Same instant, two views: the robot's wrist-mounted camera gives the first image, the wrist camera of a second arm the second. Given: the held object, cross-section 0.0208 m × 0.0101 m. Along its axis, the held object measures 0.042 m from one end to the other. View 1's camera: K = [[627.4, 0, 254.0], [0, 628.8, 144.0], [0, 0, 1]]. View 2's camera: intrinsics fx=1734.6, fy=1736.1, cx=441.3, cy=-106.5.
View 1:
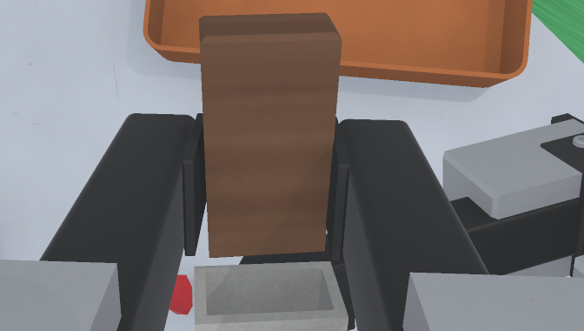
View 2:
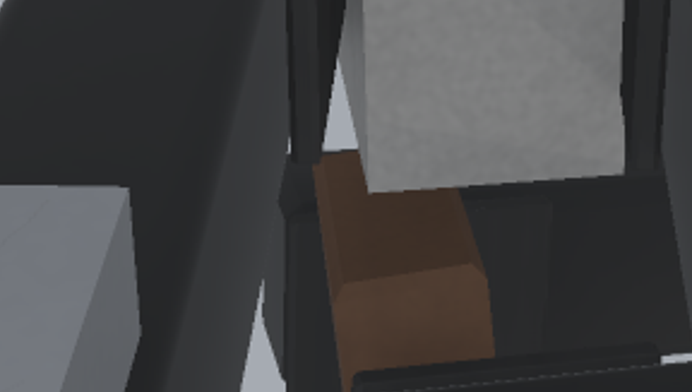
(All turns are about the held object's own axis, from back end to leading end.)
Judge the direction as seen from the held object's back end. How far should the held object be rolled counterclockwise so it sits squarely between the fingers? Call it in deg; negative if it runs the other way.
-7
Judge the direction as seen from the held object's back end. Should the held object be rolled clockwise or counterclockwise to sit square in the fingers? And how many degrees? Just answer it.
clockwise, 7°
